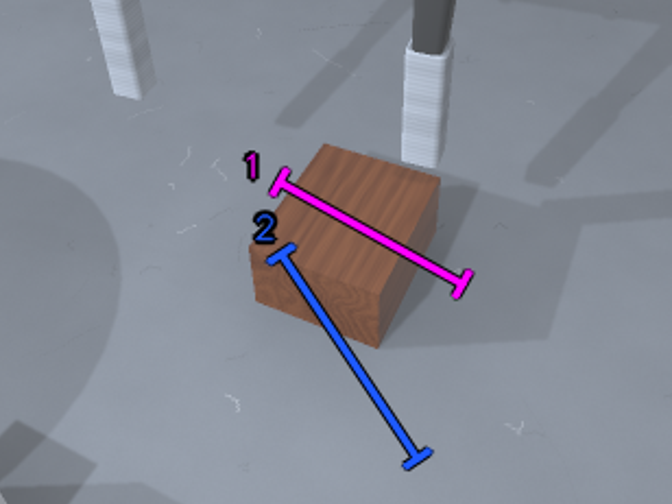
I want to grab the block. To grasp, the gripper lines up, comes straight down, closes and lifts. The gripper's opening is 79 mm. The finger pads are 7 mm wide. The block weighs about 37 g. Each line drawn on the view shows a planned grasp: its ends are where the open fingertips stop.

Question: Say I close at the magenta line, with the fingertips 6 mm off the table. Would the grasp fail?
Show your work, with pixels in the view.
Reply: Open fingertips: (279, 182) and (462, 284)
Way in: clear.
The fingers overlap it by 21 mm from their tips.
Width at the pads: 45 mm
Once gripped, the pads press on it about 10° from head-on.
Weight: about 37 g
Center of mass: (349, 239), 12 mm horizontally from the middle of where it's gripped
The pads can hold that.
Answer: No
